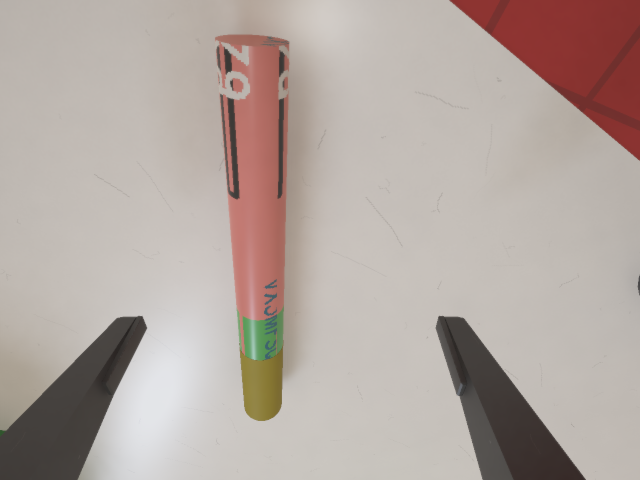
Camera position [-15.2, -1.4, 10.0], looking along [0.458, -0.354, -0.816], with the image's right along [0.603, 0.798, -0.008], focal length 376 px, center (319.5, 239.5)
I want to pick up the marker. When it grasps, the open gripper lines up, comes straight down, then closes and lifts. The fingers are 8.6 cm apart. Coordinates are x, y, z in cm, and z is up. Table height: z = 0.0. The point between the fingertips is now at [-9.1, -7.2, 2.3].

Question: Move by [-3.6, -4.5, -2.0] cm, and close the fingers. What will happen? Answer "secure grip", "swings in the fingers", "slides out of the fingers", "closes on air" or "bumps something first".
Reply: bumps something first

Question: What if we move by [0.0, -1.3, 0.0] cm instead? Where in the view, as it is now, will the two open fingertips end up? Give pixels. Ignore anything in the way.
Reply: [118, 338] and [398, 338]
